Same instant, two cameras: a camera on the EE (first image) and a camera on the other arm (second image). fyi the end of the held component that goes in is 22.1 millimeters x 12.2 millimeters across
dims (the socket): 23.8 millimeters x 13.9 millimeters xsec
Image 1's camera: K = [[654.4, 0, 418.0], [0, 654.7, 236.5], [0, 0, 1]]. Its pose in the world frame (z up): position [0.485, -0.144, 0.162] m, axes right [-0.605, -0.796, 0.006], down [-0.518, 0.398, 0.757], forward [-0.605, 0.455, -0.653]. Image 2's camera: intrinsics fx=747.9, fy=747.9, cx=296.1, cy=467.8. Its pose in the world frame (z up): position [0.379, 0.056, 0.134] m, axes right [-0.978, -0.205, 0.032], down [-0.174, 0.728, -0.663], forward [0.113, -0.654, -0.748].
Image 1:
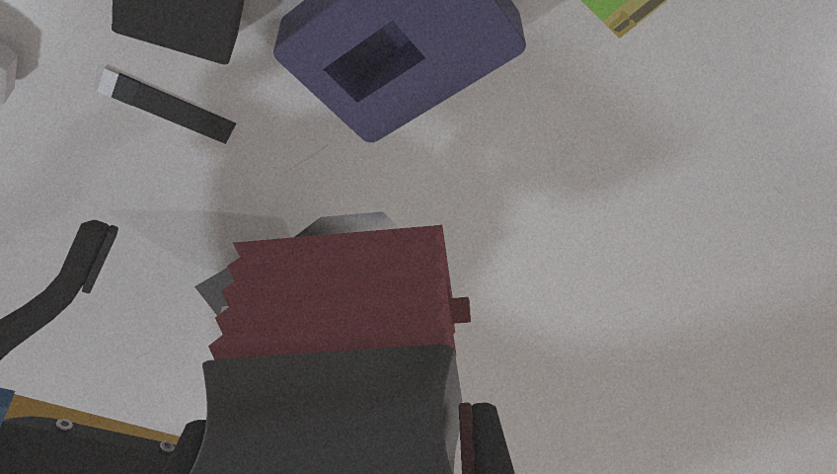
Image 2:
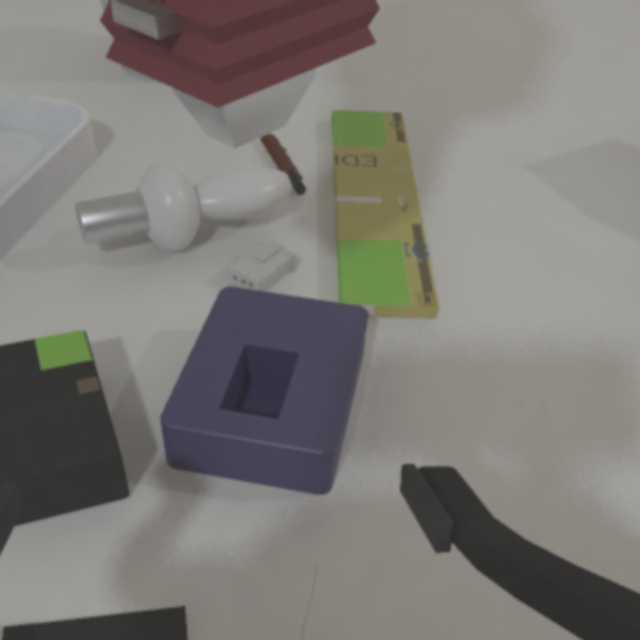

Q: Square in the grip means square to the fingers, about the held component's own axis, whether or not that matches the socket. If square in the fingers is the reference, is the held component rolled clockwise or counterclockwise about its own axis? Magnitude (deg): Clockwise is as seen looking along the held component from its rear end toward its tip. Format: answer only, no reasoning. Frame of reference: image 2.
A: 0°
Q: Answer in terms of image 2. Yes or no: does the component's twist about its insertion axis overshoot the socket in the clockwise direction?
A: Yes
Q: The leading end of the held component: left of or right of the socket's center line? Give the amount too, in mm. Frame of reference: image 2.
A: 2.3 mm left
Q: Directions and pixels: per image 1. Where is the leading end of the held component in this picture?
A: (354, 225)
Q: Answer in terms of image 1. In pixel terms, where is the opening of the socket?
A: (374, 63)
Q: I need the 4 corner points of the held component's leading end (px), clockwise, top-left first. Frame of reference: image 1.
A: (320, 217), (382, 211), (388, 234), (328, 239)
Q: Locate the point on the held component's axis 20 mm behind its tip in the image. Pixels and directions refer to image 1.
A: (348, 307)
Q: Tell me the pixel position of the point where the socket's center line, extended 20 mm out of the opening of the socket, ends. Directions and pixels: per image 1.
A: (370, 111)
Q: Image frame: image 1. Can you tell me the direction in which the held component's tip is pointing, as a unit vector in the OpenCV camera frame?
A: [-0.01, -0.76, 0.65]
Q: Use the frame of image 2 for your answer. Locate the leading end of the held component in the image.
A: (246, 130)
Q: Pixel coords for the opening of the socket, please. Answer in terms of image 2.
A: (260, 379)
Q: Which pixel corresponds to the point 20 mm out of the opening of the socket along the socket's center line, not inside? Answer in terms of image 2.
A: (260, 310)
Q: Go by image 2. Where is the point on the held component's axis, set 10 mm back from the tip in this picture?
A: (245, 71)
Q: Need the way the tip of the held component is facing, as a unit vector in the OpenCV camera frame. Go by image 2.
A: [-0.03, 0.66, 0.75]
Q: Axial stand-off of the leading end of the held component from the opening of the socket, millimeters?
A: 58.9 mm
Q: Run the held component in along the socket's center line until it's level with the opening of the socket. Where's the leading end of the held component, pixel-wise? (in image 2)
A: (251, 378)
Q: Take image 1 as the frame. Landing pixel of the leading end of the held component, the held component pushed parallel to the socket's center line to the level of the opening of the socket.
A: (367, 58)
